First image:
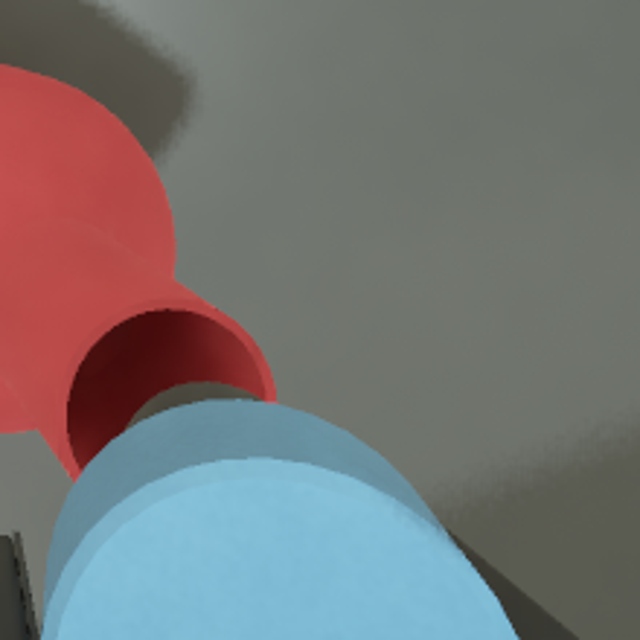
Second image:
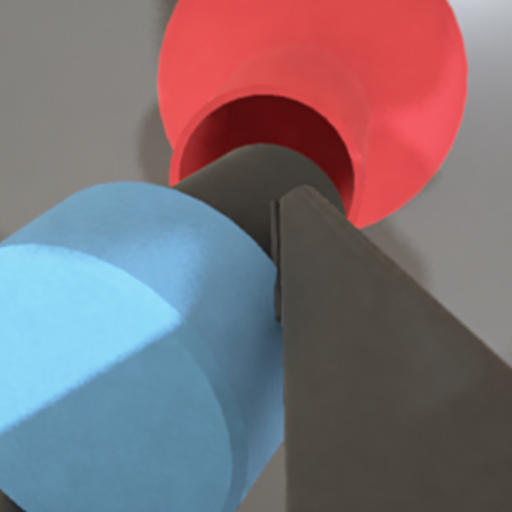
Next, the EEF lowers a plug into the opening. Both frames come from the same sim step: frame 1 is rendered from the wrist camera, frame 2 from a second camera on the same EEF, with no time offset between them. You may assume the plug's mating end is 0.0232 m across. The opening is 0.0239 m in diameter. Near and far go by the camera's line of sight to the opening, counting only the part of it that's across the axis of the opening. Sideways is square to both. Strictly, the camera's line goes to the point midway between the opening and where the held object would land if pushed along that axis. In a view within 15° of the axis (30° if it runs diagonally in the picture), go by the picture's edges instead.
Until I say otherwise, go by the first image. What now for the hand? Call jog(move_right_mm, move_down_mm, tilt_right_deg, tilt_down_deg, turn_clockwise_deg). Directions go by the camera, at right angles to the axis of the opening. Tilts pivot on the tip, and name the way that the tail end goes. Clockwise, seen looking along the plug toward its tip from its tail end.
jog(-0.6, -2.7, 18, 4, 0)
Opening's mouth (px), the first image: [167, 414]
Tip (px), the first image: [212, 478]
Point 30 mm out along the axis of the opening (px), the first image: [296, 541]
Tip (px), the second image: [272, 219]
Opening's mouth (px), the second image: [265, 183]
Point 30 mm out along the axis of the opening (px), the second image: [233, 254]
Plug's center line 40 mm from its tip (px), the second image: [104, 388]
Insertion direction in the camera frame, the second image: [0.14, -0.35, 0.93]
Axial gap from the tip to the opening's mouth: 11 mm
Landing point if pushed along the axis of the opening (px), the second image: [281, 196]
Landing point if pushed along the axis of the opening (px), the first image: [173, 438]
